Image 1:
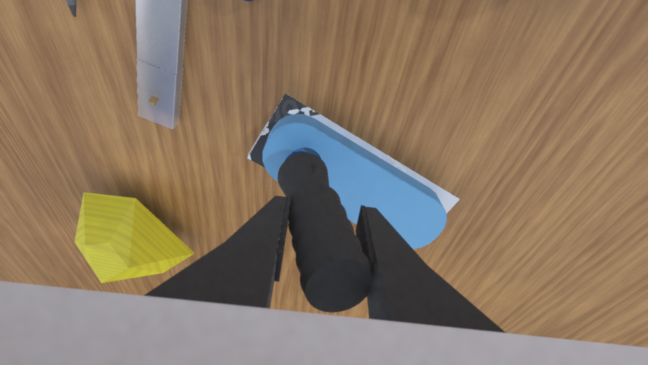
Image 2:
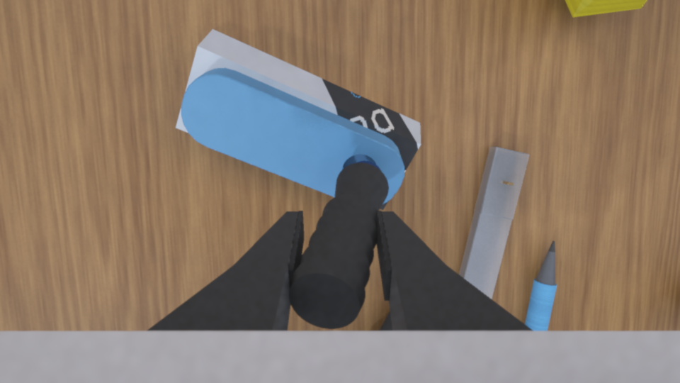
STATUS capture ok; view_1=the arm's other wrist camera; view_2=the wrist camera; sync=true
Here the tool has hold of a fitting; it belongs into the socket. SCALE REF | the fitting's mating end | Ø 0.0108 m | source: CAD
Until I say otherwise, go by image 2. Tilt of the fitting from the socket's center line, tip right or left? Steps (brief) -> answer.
Tip at (365, 176)
50 mm back along its center line: (330, 281)
If it were straight, that would be at (379, 282)
The difference has a component of 48.8 px left
At about 4.93 px/mm, that's 48.8 / 4.93 = 9.9 mm
Its back end leans asin(9.9 / 50) = 11° that way, so its tip points right
Final answer: Right

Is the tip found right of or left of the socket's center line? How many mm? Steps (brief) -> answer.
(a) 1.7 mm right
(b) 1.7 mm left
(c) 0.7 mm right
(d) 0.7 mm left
Tip at (365, 176), socket at (359, 170)
Gap along the axis ≈ 3.2 mm
Pushed straight in, it lands at (365, 171)
Its miss has a component of 5.2 px right
Scale that way ≈ 3.14 px/mm
Offset = 5.2 / 3.14 = 1.7 mm
Final answer: a
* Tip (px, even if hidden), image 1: (299, 165)
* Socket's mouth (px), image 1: (305, 163)
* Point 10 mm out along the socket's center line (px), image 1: (303, 176)
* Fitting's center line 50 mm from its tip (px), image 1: (332, 267)
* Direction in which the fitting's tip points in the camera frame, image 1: [-0.20, -0.47, 0.86]
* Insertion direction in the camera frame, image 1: [0.00, -0.46, 0.89]
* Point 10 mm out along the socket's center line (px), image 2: (361, 184)
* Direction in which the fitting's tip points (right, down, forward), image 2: [0.20, -0.46, 0.86]
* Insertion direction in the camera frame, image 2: [0.00, -0.46, 0.89]
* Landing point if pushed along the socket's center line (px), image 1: (300, 161)

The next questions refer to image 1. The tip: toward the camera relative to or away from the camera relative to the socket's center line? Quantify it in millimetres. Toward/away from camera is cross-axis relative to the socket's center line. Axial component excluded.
Toward, 0.3 mm
